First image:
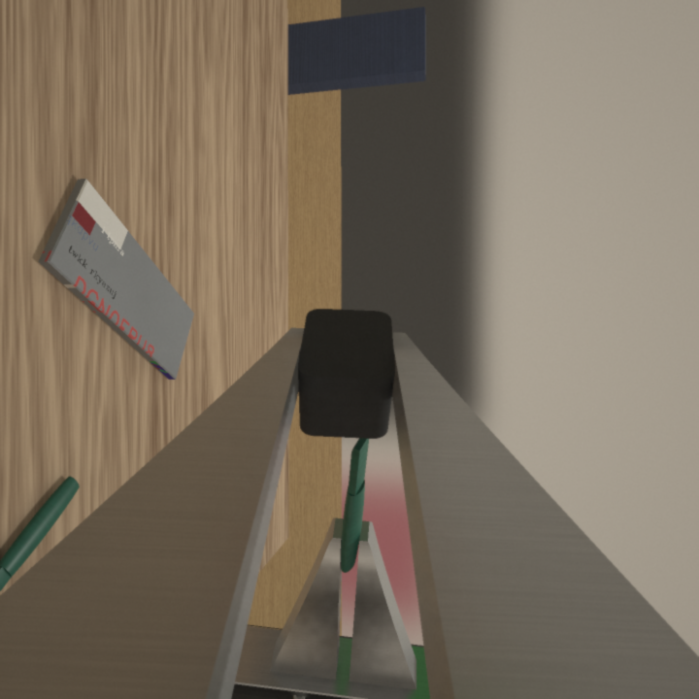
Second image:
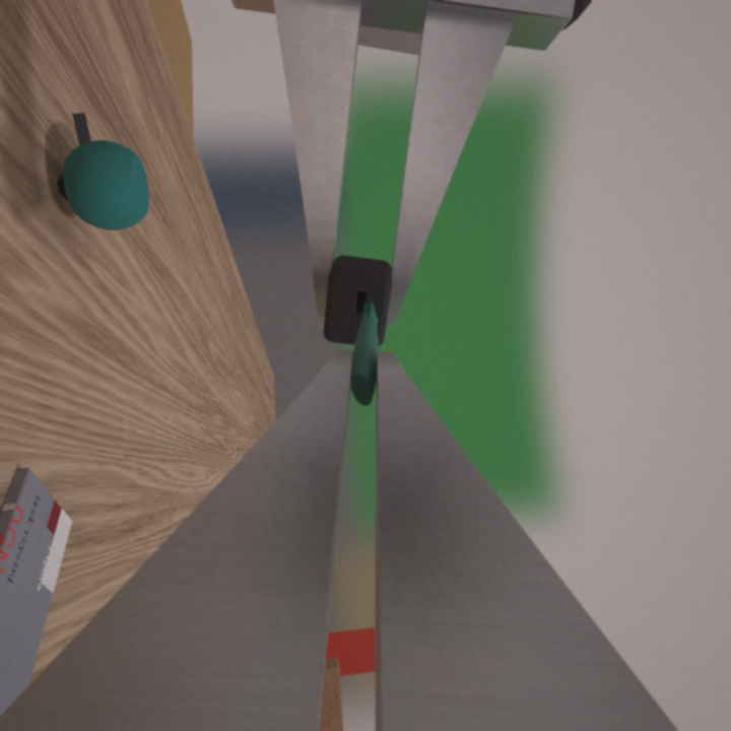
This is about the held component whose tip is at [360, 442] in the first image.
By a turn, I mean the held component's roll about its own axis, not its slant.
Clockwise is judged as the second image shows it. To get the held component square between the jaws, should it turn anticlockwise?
No

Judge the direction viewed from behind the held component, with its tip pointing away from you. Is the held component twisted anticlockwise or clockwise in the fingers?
Anticlockwise
